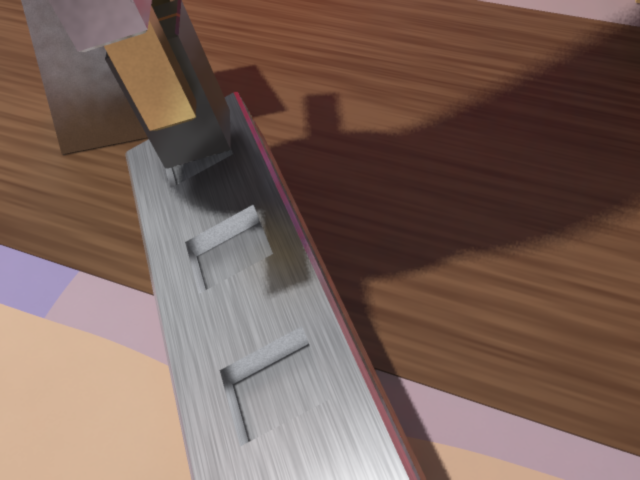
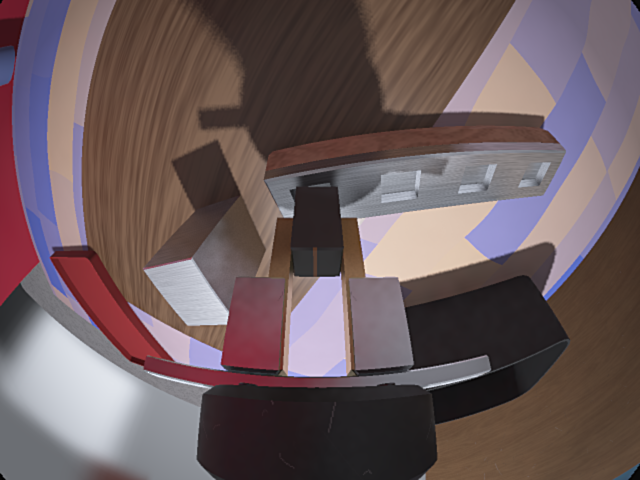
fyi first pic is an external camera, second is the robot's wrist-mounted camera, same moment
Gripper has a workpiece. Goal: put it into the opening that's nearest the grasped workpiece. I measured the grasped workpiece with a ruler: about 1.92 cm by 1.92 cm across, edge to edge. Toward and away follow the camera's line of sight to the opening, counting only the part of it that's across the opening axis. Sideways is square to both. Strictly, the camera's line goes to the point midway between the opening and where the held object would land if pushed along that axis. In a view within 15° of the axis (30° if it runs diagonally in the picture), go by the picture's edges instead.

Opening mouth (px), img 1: x=195, y=152
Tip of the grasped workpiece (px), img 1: x=199, y=140
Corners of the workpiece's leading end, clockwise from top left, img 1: x=171, y=130, x=228, y=113, x=229, y=150, x=168, y=168
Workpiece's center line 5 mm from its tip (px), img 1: x=192, y=126
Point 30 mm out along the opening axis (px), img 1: x=140, y=71
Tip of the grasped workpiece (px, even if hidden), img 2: x=317, y=201
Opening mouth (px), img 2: x=313, y=200
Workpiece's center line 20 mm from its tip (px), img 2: x=317, y=231
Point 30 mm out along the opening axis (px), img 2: x=314, y=250
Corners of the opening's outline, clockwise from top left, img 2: x=289, y=189, x=329, y=182, x=336, y=209, x=300, y=215
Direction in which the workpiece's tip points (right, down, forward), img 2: [0.00, -0.76, 0.66]
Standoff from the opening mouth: 0.44 cm
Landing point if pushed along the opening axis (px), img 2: x=316, y=194
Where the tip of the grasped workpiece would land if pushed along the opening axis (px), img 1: x=206, y=151
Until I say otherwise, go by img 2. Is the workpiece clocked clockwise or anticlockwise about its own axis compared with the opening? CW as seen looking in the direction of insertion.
Clockwise
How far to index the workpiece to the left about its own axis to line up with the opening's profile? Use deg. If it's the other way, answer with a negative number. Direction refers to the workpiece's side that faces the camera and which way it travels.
12
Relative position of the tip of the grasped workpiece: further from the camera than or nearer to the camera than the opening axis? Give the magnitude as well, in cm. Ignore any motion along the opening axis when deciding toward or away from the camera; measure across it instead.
0.37 cm nearer
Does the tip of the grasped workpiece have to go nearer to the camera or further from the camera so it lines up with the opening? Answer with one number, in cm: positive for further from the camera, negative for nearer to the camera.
0.37
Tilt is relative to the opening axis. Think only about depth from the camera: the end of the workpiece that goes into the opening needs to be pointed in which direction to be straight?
Toward the camera
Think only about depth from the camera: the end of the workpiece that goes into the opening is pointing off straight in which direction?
Away from the camera
